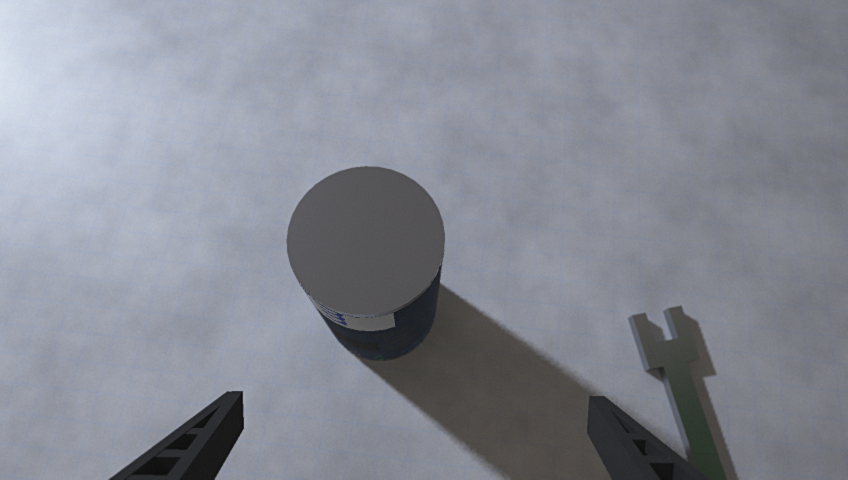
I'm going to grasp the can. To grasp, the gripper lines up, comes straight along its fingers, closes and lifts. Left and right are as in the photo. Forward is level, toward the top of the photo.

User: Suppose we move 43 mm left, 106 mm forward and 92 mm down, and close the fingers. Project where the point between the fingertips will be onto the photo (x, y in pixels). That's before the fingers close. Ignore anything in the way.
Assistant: [325, 192]

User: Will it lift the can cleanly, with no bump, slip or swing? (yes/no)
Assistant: no

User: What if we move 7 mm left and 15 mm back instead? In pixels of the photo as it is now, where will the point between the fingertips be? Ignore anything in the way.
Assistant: [390, 470]

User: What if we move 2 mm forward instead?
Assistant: [416, 403]

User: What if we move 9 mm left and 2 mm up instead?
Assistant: [382, 411]

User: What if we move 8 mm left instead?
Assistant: [387, 412]

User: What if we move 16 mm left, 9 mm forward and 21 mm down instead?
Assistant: [362, 387]

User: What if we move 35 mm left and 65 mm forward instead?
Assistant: [301, 190]
